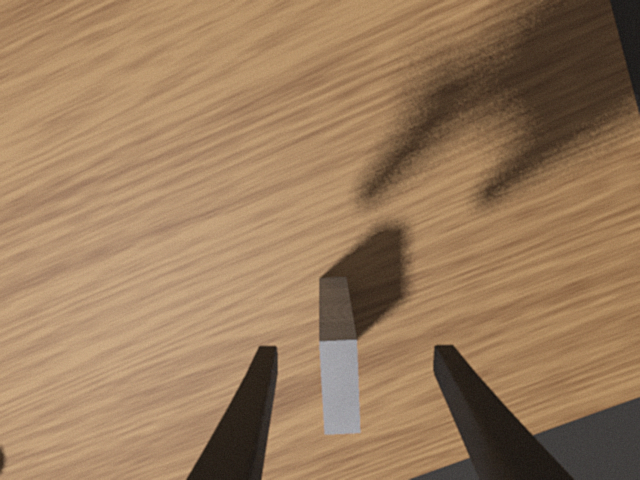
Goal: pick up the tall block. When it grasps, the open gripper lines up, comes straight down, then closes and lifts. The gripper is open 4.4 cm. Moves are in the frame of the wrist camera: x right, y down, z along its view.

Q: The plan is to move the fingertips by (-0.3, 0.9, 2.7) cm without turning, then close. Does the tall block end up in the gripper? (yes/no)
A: yes

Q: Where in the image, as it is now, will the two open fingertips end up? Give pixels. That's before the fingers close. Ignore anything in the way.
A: (276, 364) and (406, 363)

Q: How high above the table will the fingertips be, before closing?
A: 5.8 cm
